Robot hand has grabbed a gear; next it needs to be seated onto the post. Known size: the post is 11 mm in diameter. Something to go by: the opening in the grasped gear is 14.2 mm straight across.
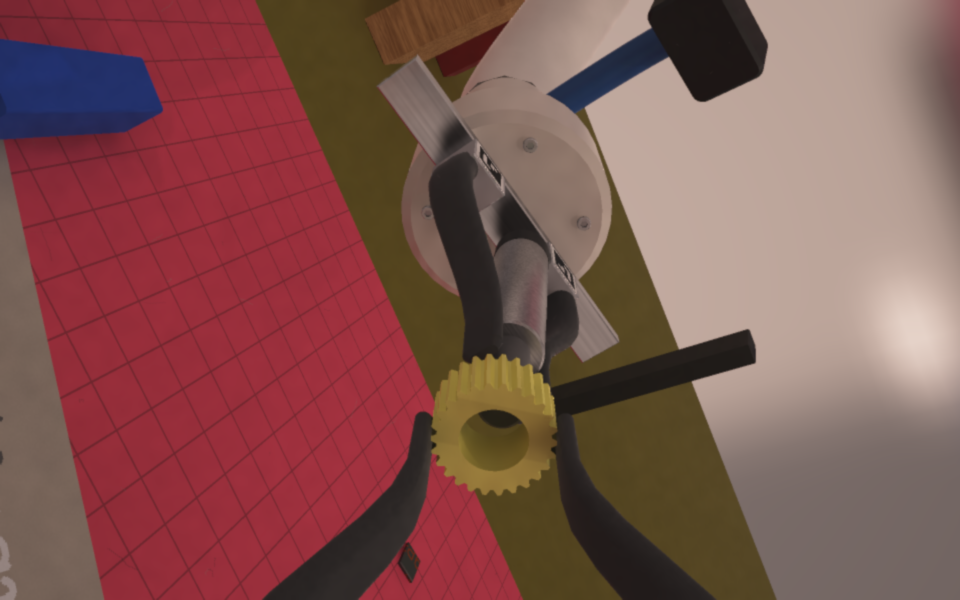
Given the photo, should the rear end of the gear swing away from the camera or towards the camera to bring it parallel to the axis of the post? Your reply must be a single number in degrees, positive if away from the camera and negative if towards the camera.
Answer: 1
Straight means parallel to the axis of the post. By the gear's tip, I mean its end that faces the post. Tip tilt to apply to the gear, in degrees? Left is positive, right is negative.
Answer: -4°
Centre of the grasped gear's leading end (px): [494, 408]
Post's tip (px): [501, 408]
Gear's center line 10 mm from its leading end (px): [494, 431]
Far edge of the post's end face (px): [498, 426]
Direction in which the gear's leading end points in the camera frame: [0.02, -0.36, 0.93]
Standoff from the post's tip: 1.0 mm
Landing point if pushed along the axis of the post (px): [494, 405]
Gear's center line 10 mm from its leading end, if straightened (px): [490, 431]
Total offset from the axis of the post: 1.5 mm
